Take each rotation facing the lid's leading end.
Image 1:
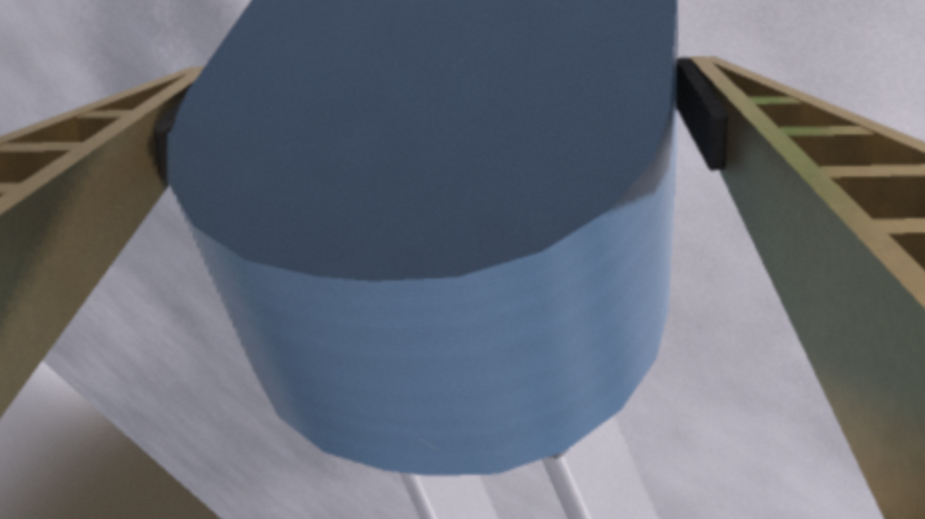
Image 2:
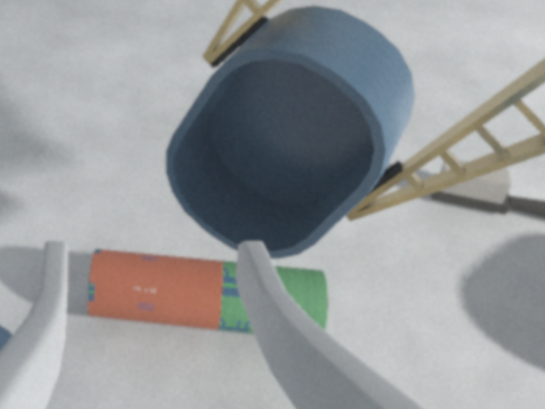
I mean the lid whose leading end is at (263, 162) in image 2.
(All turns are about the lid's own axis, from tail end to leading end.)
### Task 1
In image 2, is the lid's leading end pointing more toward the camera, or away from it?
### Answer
toward
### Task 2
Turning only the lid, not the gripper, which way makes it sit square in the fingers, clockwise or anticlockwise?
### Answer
clockwise
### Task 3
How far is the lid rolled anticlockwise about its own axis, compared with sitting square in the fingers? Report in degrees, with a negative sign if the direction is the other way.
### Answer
10.8
